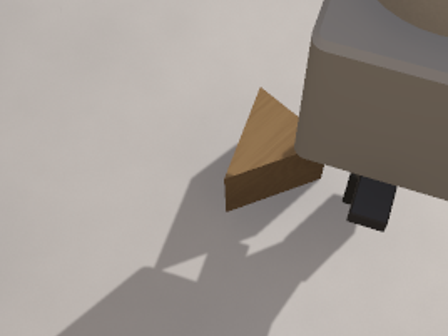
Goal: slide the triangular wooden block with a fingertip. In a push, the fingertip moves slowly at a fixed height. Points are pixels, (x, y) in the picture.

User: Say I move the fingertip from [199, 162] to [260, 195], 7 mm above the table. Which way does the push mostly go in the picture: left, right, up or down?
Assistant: right

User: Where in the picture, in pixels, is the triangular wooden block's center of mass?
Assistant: [270, 154]

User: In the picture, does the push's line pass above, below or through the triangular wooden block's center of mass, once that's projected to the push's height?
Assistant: Below it

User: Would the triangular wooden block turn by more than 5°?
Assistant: Yes.
